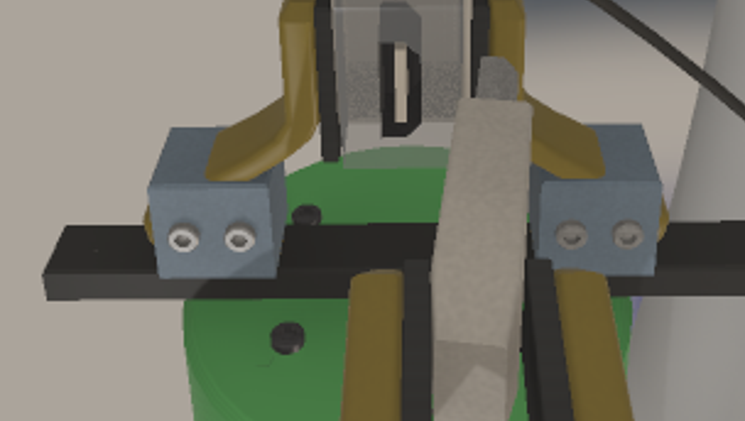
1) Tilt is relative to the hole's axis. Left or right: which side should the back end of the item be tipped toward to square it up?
Right
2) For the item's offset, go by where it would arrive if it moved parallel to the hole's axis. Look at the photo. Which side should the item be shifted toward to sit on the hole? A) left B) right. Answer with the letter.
A
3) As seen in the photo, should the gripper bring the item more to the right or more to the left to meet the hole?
It should bring it more to the left.
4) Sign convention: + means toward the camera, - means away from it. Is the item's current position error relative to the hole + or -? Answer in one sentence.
The error is -.
